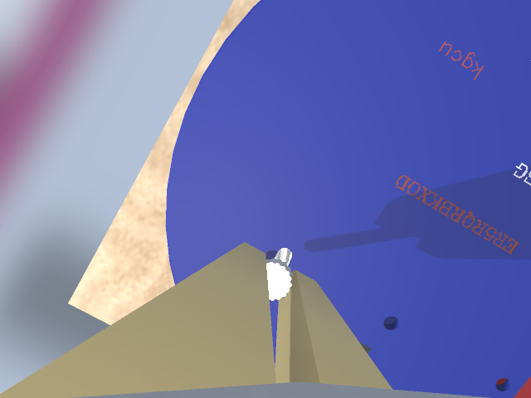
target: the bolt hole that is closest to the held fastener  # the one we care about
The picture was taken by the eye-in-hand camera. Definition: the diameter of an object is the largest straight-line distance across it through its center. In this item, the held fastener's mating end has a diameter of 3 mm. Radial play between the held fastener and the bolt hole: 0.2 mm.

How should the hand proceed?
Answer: Tilt the held fastener's rear end 8° to the right and 5° further from the camera, pivoting on its tip. Move the held fastener 0.26 cm to the left and 0.19 cm further from the camera. Then slide it straight in.
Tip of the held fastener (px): (284, 254)
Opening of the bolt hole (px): (272, 257)
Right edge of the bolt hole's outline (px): (280, 257)
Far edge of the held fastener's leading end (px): (284, 261)
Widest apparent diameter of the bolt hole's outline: 16 px
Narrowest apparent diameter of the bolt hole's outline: 15 px
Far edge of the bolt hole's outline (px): (272, 265)
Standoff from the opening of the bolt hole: 0.33 cm
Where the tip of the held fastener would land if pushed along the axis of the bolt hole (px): (284, 248)
